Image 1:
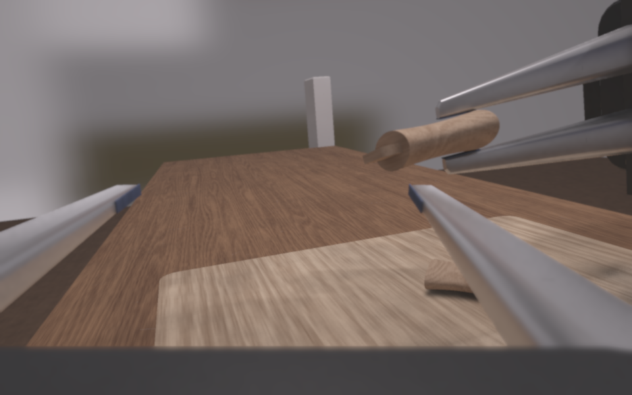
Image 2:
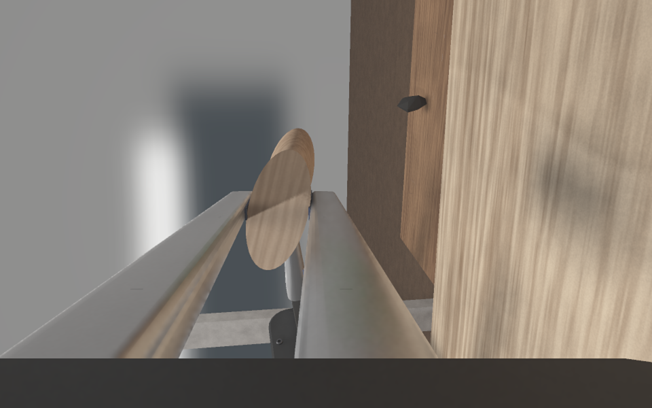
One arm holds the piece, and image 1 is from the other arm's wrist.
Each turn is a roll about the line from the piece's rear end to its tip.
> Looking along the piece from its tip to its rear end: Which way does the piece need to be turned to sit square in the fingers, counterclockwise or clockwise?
Clockwise
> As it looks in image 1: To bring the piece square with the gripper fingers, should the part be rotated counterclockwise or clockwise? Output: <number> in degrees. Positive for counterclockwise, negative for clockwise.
-14
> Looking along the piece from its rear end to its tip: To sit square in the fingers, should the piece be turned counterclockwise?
Yes
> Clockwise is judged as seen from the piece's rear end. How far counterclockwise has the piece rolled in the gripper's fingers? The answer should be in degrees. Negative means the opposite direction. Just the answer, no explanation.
-14
